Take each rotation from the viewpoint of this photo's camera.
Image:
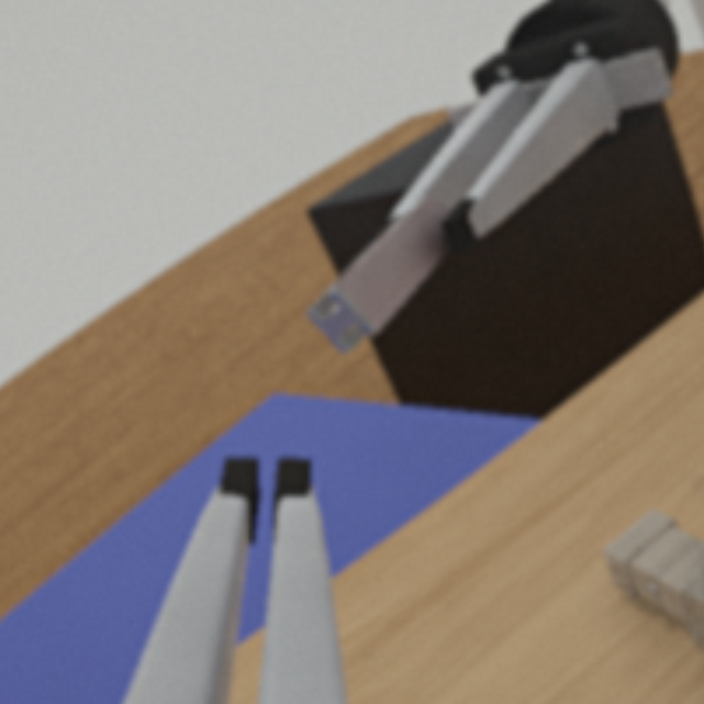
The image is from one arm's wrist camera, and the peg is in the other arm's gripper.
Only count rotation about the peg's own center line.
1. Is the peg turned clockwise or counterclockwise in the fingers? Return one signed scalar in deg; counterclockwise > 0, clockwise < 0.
+21.5
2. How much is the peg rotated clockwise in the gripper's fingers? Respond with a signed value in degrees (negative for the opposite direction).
-21.5
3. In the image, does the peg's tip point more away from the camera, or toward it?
Toward
